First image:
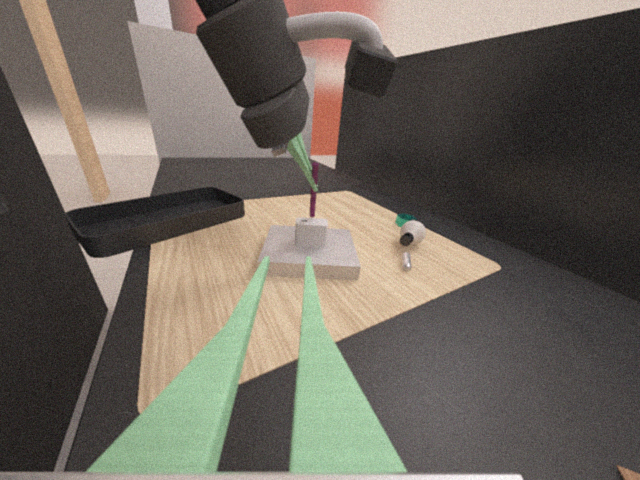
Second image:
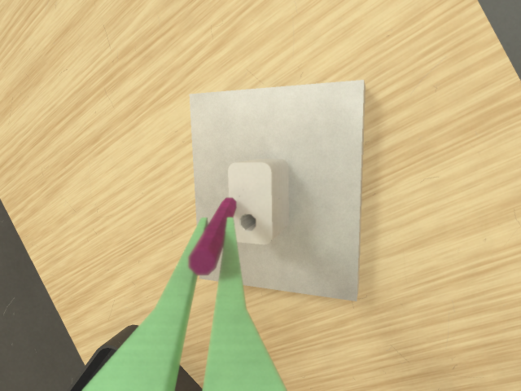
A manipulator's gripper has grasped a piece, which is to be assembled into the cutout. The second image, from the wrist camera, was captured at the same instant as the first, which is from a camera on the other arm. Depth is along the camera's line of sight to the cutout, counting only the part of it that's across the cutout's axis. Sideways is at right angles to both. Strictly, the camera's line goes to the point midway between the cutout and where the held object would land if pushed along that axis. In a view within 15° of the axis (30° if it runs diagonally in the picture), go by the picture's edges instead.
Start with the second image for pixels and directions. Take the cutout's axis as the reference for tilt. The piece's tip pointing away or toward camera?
away
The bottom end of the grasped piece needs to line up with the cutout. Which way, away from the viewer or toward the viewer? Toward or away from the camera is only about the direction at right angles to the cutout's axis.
toward
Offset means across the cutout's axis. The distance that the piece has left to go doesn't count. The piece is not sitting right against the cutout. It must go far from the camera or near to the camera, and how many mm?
Near to the camera, by 2 mm.
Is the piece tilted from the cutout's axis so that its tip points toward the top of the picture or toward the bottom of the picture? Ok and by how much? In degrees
up, 10°
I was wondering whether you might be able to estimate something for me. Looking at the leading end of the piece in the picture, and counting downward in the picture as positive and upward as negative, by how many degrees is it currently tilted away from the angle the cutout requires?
-10°
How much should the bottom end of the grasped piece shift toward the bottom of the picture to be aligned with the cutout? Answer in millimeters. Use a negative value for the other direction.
12
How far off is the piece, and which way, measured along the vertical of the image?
12 mm toward the top
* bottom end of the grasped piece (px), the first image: [312, 215]
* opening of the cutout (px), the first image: [304, 220]
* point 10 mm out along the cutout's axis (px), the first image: [304, 213]
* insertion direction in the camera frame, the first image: [-0.08, 0.88, 0.46]
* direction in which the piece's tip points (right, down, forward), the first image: [-0.07, 0.67, 0.74]
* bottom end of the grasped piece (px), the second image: [229, 204]
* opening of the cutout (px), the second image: [248, 222]
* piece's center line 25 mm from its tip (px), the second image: [223, 216]
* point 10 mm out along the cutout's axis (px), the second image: [240, 227]
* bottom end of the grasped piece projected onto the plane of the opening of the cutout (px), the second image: [232, 202]
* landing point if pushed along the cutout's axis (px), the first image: [311, 218]
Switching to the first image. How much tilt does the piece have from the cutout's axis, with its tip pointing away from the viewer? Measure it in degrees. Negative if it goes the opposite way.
20
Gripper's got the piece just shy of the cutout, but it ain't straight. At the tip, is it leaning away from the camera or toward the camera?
Away
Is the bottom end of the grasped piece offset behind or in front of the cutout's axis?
behind
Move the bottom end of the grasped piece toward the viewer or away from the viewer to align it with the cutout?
toward
